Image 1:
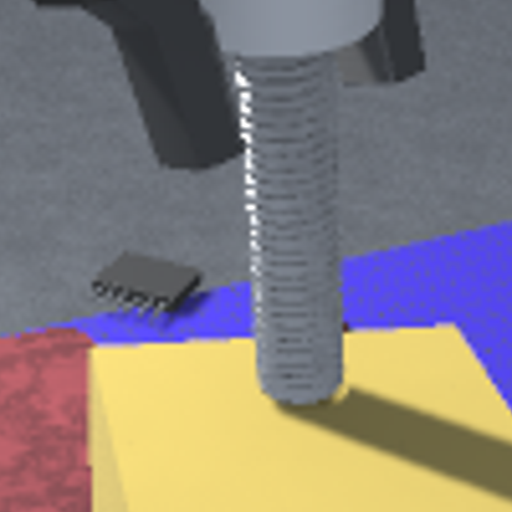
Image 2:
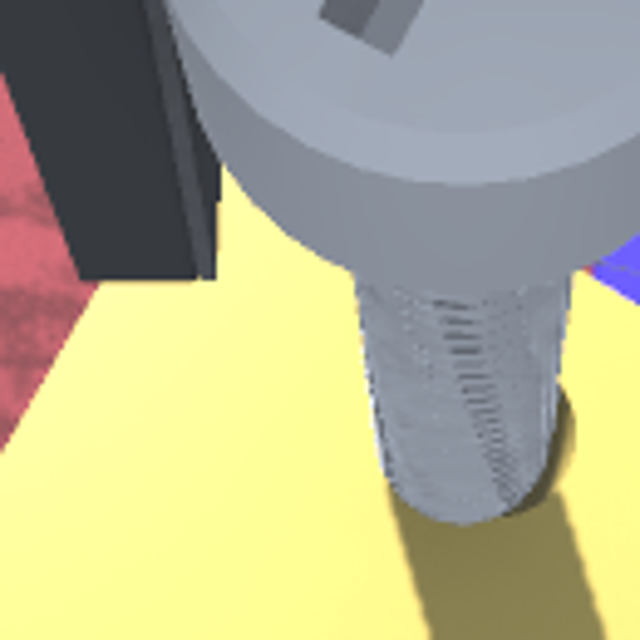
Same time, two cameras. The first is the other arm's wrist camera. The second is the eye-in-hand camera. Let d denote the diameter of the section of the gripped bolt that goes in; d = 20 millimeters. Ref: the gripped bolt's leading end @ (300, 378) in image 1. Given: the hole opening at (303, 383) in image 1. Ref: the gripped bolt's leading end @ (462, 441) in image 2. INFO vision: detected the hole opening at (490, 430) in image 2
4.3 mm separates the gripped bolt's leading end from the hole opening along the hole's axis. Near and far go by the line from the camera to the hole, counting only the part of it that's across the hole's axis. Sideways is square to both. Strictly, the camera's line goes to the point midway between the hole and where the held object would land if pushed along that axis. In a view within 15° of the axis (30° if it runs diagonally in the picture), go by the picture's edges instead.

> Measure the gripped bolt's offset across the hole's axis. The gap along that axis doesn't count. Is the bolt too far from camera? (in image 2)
No

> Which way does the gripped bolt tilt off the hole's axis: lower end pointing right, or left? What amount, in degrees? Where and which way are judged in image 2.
8° right

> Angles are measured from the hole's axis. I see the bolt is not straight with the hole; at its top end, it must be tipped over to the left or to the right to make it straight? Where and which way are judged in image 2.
It must be tipped to the right.

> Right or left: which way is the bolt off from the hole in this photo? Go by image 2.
It's off to the left.

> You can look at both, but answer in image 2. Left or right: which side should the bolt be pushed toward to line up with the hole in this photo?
right

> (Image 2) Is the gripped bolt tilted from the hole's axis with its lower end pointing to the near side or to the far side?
Far side

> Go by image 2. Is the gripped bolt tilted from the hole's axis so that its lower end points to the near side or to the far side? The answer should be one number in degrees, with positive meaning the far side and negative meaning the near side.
5

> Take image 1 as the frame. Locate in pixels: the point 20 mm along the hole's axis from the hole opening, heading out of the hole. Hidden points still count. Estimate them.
(309, 306)

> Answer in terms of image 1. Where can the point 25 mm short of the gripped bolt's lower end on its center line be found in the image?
(296, 285)

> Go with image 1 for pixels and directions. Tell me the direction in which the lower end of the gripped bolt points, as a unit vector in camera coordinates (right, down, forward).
[0.06, 0.84, 0.53]

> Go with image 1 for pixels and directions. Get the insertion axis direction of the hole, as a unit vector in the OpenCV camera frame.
[-0.04, 0.90, 0.43]

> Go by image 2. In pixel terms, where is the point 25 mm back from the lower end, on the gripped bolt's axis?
(462, 359)

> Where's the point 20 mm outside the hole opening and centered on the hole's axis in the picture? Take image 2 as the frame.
(522, 364)

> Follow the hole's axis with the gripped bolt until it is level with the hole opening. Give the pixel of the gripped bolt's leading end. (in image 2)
(456, 453)

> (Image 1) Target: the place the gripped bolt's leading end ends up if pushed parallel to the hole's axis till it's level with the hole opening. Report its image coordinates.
(299, 394)
